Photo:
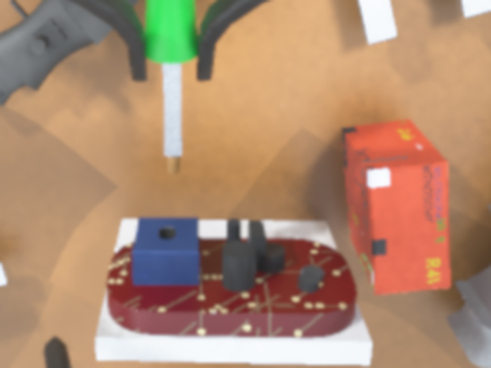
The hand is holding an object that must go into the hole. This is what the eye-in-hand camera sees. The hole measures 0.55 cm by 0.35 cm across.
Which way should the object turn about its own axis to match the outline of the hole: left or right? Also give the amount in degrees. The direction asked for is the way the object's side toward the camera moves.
Unclear from this view: somewhere between 15° left and 28° right. A closer look or another angle would help.
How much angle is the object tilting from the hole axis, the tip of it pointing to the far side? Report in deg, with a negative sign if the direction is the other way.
15
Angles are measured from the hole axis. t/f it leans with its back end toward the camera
true
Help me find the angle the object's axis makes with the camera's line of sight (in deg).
52°
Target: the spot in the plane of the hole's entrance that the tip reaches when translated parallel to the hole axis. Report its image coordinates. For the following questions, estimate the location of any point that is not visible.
(174, 229)
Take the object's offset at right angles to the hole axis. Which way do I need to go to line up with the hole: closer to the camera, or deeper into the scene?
Closer to the camera.
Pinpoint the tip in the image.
(173, 167)
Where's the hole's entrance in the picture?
(167, 233)
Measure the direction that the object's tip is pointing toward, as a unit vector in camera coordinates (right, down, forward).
[0.02, 0.83, 0.55]
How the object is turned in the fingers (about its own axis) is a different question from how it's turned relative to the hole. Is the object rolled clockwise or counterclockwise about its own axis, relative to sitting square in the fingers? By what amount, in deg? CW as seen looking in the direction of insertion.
Hard to tell from this view: somewhere between 24° clockwise and 19° counterclockwise. A closer look or another angle would help.
